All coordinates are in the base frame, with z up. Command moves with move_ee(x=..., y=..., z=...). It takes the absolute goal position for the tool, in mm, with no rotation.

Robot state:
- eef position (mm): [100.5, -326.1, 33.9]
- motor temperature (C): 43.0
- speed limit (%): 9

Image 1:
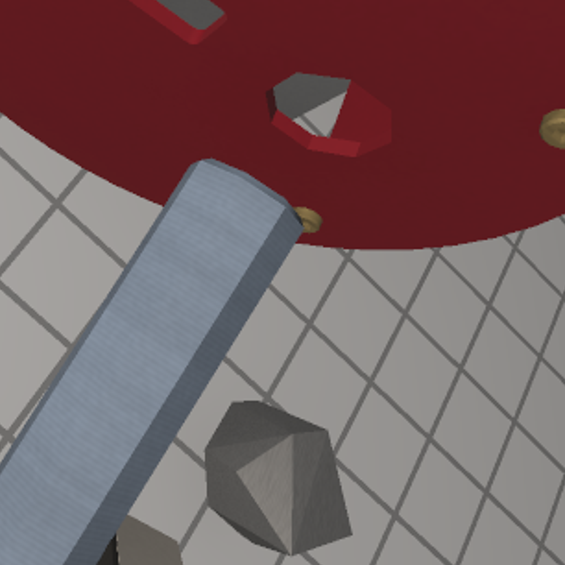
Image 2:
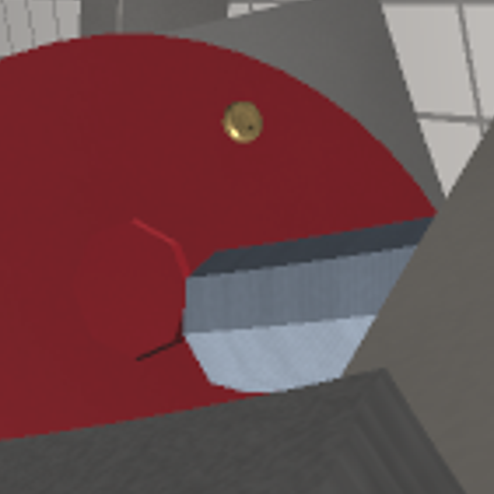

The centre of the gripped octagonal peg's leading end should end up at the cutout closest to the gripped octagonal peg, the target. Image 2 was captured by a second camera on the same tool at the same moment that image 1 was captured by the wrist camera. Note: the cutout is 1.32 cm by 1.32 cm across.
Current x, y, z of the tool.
[100.5, -326.1, 33.9]
